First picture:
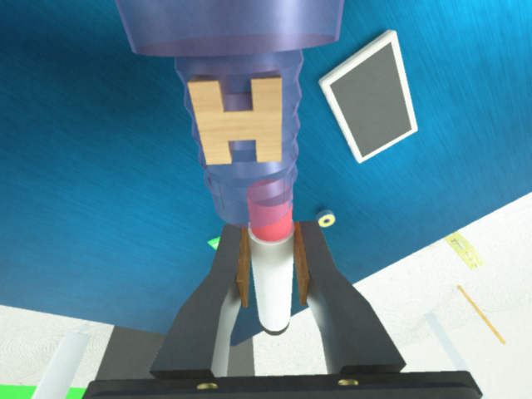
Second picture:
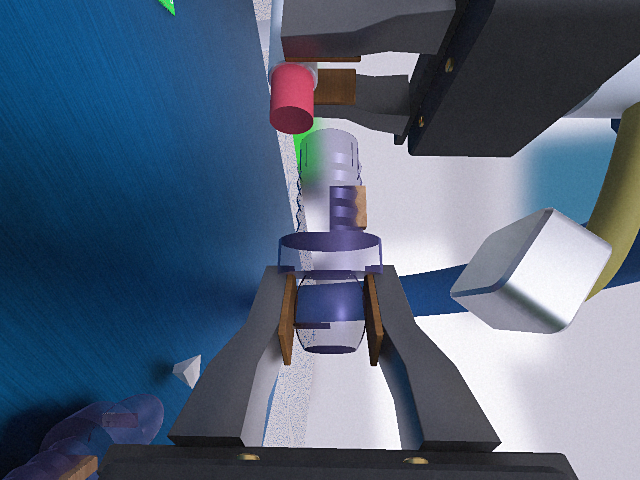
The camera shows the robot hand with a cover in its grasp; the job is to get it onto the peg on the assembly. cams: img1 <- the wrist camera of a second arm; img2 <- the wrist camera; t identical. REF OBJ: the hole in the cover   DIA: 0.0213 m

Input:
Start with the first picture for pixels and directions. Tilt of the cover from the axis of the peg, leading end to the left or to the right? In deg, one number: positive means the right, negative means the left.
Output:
0
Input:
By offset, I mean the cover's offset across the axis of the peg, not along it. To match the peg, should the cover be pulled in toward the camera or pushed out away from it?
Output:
Pushed out
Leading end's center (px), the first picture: [253, 200]
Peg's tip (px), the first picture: [269, 191]
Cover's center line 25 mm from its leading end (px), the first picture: [246, 131]
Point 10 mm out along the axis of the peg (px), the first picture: [268, 171]
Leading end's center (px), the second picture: [329, 145]
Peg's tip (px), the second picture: [291, 121]
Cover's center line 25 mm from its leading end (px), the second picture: [329, 197]
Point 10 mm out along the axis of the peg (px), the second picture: [291, 141]
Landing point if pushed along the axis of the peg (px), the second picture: [329, 128]
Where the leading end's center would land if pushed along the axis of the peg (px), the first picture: [255, 219]
